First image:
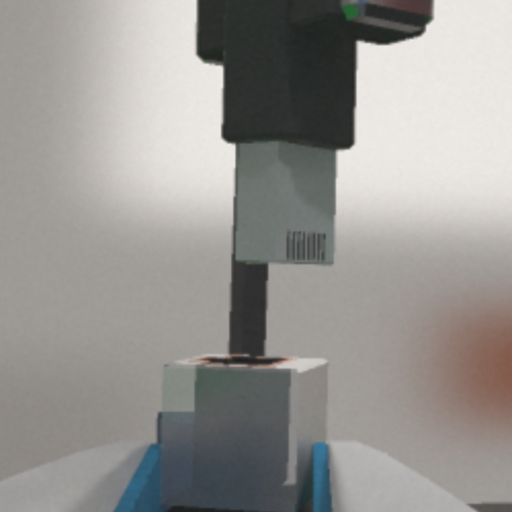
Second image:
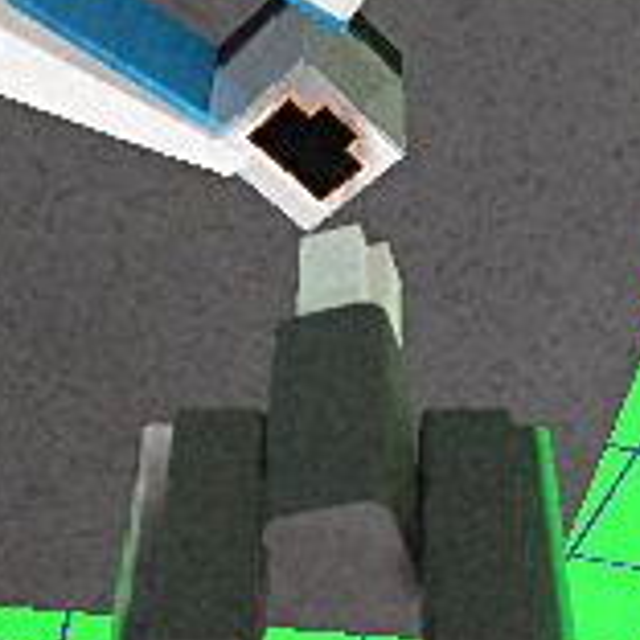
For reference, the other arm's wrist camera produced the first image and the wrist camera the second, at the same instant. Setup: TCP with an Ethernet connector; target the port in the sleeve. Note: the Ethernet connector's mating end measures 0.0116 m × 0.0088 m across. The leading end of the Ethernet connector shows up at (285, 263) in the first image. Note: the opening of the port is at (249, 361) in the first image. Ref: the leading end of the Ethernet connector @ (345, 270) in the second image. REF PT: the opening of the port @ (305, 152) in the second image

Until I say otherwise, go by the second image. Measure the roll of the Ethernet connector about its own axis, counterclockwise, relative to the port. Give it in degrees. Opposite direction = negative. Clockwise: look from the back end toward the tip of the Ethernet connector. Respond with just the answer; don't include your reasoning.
-27

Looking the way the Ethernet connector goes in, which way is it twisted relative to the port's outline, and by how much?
Clockwise, 27°

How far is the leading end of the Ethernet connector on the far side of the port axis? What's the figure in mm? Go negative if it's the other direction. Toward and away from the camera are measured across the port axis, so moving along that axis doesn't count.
7.5

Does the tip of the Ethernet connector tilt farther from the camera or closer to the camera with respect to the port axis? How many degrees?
0 degrees

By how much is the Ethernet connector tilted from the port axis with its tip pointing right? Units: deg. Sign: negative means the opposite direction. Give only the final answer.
0
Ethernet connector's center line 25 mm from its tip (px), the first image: (290, 66)
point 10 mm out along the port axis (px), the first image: (252, 277)
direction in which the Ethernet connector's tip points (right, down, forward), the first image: [-0.03, 1.00, -0.01]
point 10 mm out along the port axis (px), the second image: (303, 203)
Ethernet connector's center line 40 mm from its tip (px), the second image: (343, 539)
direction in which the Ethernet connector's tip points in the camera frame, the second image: [0.01, -0.73, 0.68]
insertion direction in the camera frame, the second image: [0.01, -0.73, 0.68]
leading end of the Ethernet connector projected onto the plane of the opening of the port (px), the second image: (345, 208)
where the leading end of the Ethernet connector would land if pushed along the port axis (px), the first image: (282, 356)

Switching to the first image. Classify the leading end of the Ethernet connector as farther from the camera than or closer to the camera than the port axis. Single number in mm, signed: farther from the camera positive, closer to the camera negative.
7.9

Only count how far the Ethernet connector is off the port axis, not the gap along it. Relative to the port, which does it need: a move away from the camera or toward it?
toward
